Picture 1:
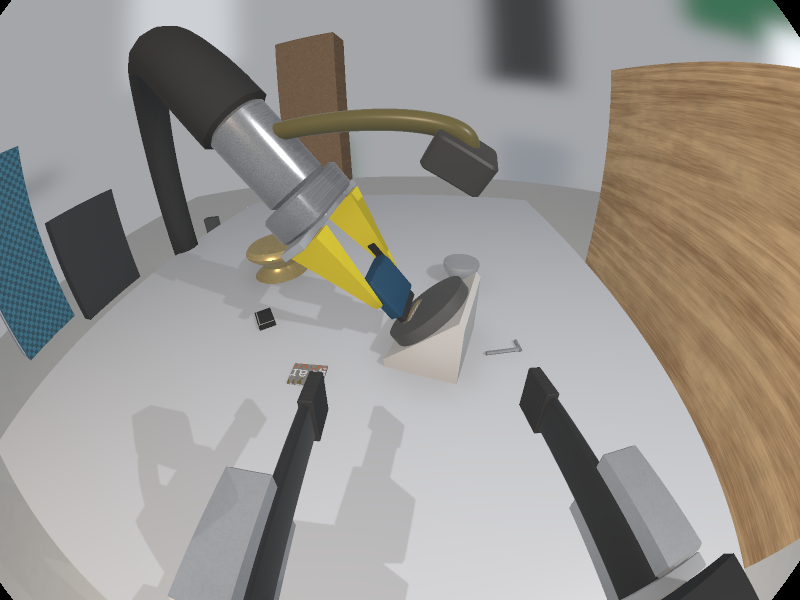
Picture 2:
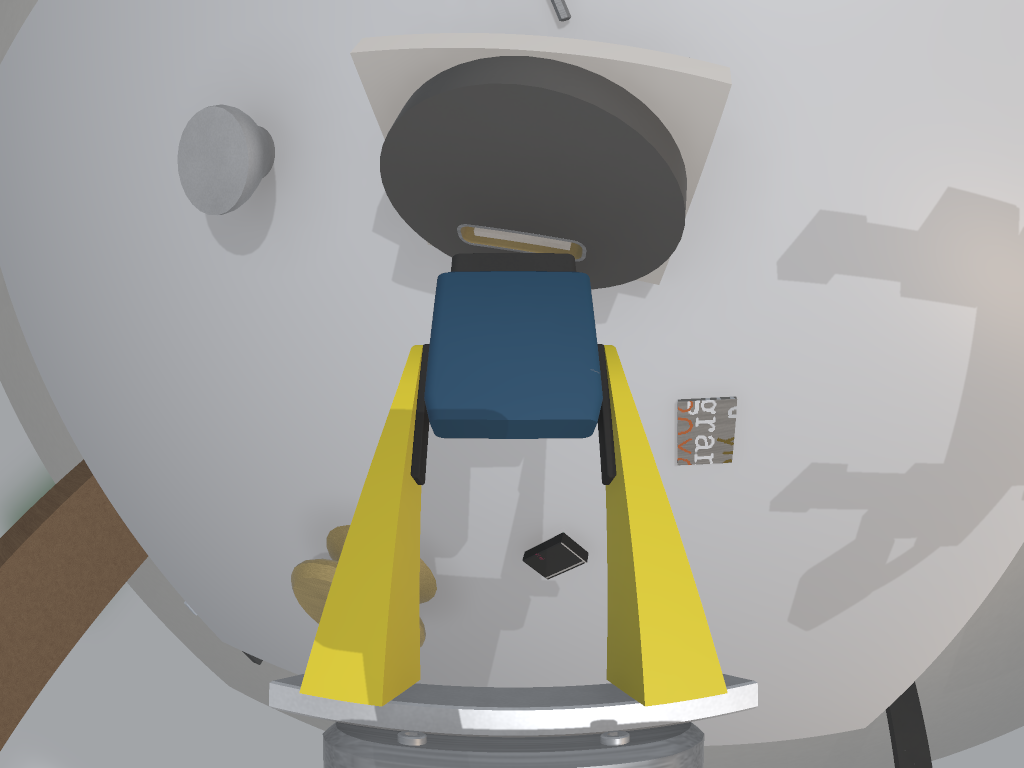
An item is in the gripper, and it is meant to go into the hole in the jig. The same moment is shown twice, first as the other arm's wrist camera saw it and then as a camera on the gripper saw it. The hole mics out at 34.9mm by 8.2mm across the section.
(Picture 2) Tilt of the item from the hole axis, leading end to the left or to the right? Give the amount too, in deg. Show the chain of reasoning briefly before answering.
Leading end at (513, 261)
50 mm back along its center line: (513, 428)
If it were straight, that would be at (465, 433)
The difference has a component of 43.3 px to the right
At about 4.24 px/mm, that's 43.3 / 4.24 = 10.2 mm
Its rear end leans asin(10.2 / 50) = 12° that way, so its leading end points to the left
Final answer: Left, 12°
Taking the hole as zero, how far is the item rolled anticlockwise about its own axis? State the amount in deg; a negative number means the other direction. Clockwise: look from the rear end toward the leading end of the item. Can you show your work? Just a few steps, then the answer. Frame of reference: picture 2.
Across its leading end, its midline runs from (452, 262) to (574, 262)
Matched to the hole, that would run from (453, 264) to (574, 260)
So it's rolled about 3° clockwise
Final answer: -3
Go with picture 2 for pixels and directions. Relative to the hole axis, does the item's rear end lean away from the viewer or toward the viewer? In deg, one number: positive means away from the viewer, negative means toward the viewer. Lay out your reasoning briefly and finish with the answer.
If it were straight, the item would be seen about 59° from end-on
It's seen about 47° from end-on
Its rear end leans 59 - 47 = 12° toward the viewer, so its leading end points away from the viewer
Final answer: -12
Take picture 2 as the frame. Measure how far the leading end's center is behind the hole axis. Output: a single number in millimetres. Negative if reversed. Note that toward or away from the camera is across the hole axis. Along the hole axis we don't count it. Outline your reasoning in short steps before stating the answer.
Picture 2: leading end at (513, 261), hole at (520, 242)
Picture 1: leading end at (407, 307), hole at (413, 310)
Let g be the gap along the axis, d the offset away from picture 2's camera, and s the offset to the right in picture 2
s ≈ -0.4 mm
In picture 2 it looks 5.8 mm out along the axis: 0.84 g + 0.55 d = 5.8
In picture 1 it looks -2.1 mm across the axis (right is positive): -0.64 d - 0.77 s = -2.1
Solving: g = 4.4 mm, d = 3.8 mm
Final answer: 3.8
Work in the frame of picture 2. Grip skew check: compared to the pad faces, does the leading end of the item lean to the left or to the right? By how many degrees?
0°
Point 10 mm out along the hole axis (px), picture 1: (406, 302)
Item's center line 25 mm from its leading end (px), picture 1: (391, 289)
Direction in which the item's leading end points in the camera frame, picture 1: [0.60, 0.65, 0.47]
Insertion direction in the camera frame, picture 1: [0.64, 0.74, 0.19]
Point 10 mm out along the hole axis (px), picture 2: (511, 271)
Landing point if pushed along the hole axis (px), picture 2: (517, 248)
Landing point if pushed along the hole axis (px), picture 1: (410, 311)
